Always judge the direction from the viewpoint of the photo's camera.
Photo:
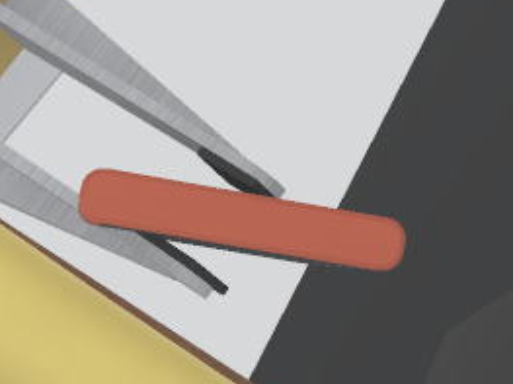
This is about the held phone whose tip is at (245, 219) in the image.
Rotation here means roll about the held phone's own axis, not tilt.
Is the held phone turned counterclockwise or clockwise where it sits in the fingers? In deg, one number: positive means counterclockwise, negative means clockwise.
26

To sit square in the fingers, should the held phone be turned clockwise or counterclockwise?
Clockwise
